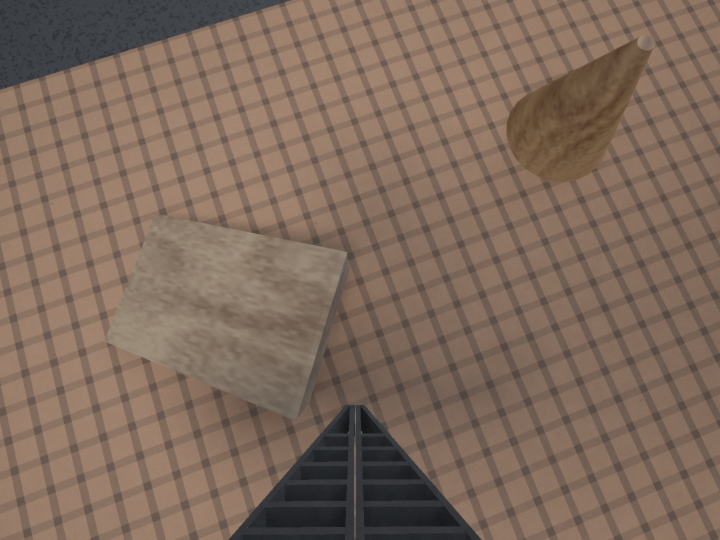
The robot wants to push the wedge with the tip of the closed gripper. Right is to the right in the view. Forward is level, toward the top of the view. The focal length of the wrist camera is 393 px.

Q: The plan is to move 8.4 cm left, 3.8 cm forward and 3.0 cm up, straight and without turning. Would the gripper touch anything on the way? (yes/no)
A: yes
